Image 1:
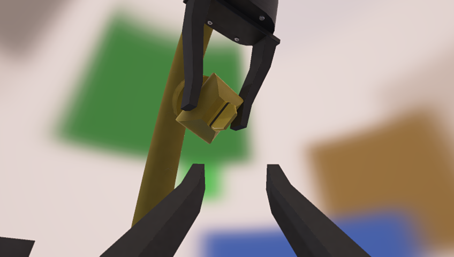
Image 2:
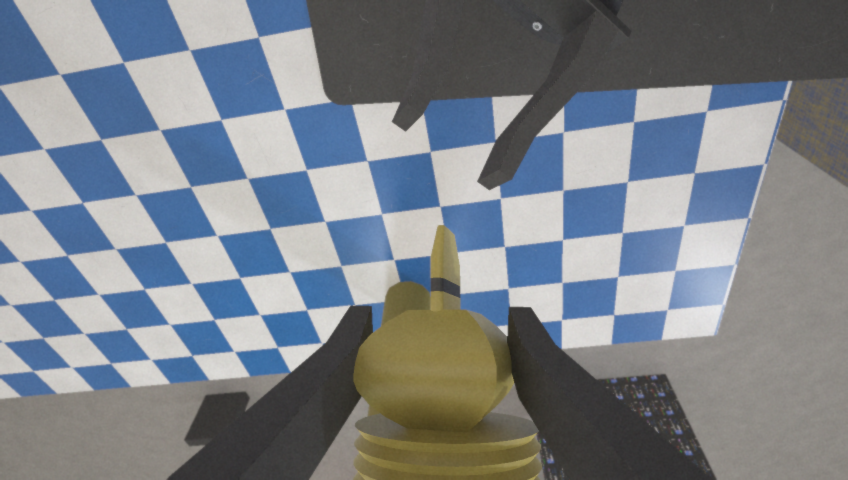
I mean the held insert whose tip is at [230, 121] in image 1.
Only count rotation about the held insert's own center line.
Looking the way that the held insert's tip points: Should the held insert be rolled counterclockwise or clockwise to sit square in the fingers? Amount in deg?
15° clockwise
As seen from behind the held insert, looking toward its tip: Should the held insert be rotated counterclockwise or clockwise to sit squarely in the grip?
Clockwise
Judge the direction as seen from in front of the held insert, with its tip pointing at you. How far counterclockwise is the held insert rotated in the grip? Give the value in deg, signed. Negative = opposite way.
-15
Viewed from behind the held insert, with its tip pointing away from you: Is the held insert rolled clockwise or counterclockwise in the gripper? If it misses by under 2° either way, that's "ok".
Counterclockwise
